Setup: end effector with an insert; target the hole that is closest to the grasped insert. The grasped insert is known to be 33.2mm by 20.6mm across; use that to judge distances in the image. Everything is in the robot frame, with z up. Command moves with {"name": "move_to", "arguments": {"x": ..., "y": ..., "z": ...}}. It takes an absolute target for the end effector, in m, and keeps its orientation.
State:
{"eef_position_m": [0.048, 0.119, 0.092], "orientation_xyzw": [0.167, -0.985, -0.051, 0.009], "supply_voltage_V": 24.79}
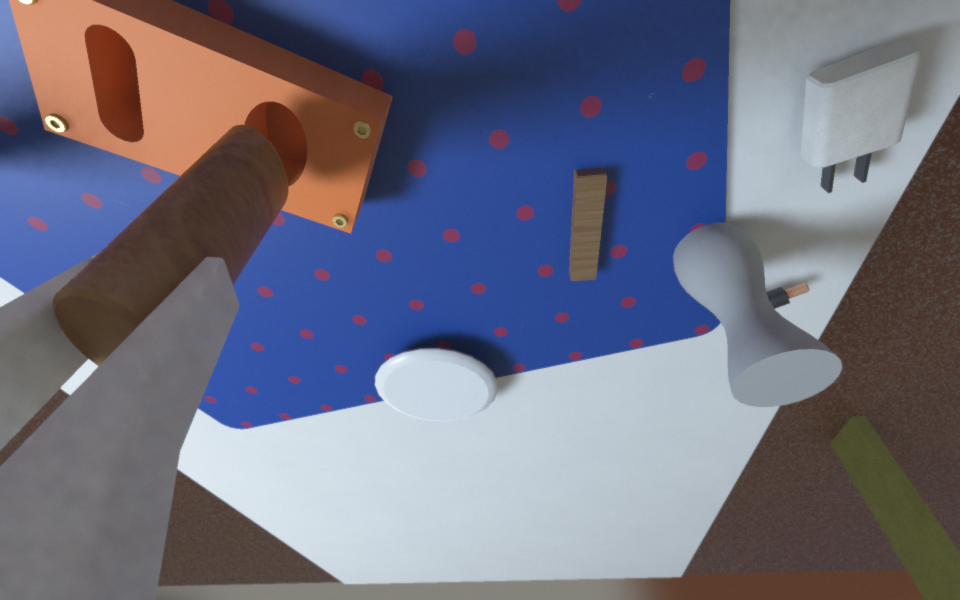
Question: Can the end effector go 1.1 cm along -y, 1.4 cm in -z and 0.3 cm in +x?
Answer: {"name": "move_to", "arguments": {"x": 0.051, "y": 0.108, "z": 0.078}}

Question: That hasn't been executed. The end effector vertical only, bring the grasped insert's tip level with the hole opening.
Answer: {"name": "move_to", "arguments": {"x": 0.048, "y": 0.119, "z": 0.075}}
